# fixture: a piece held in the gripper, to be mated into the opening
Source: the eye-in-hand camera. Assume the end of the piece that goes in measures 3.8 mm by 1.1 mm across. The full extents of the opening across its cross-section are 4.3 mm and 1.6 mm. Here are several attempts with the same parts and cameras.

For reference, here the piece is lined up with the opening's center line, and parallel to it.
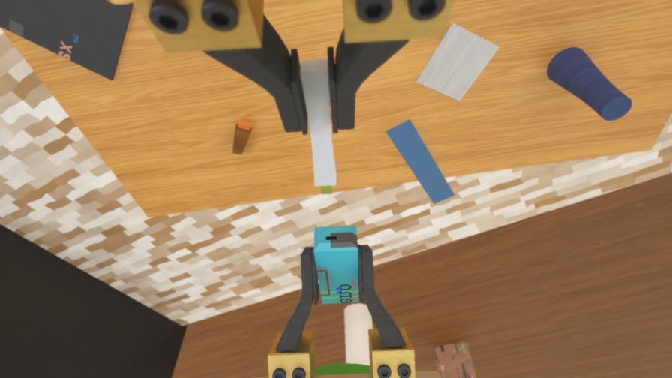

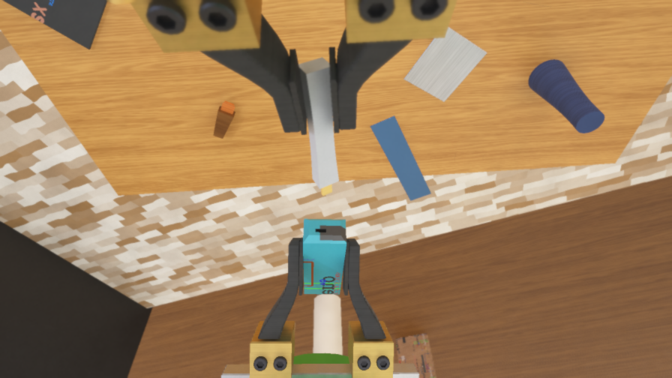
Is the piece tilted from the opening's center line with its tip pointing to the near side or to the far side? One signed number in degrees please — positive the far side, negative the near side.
-2
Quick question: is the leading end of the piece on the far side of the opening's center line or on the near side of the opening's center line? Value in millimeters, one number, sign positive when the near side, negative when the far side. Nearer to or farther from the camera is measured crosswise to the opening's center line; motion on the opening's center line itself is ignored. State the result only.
2.1
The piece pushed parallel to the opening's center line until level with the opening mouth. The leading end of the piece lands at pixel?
(324, 235)

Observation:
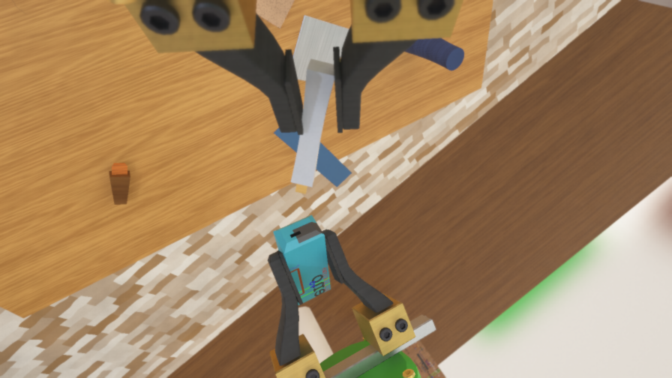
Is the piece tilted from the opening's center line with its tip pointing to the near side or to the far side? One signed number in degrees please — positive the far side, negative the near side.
3
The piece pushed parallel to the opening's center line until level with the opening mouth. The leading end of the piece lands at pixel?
(308, 233)

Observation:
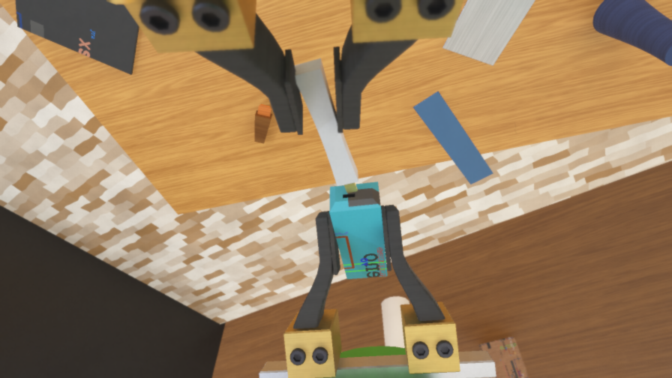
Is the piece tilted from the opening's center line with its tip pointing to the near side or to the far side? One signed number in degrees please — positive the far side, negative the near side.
-1
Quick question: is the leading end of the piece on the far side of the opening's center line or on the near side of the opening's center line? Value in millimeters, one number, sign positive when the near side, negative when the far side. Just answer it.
-1.0
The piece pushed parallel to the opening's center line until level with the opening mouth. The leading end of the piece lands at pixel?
(352, 192)

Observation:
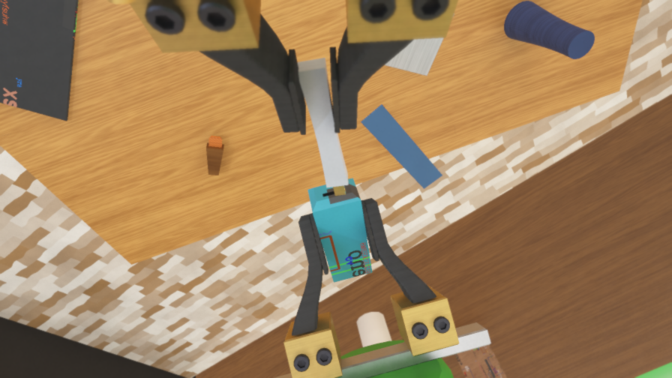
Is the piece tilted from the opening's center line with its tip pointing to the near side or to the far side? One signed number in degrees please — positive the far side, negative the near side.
1
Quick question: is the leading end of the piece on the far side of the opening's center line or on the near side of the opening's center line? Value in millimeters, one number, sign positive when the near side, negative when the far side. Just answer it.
3.7
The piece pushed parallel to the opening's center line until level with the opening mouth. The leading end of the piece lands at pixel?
(341, 198)

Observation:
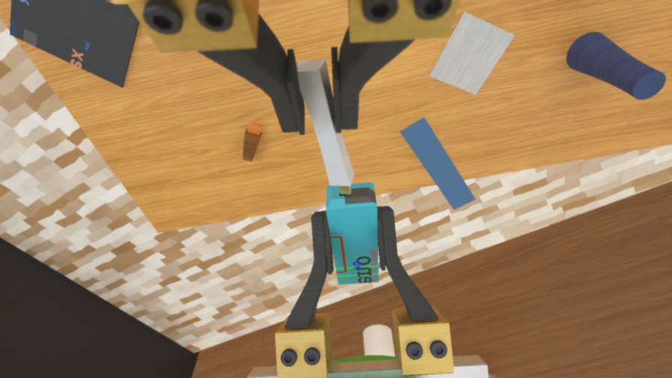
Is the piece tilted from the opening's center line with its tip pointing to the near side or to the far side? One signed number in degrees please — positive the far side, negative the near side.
3
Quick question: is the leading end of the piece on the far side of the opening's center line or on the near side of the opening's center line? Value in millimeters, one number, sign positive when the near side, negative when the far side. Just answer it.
1.5
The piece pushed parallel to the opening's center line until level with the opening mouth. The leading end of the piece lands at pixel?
(346, 196)
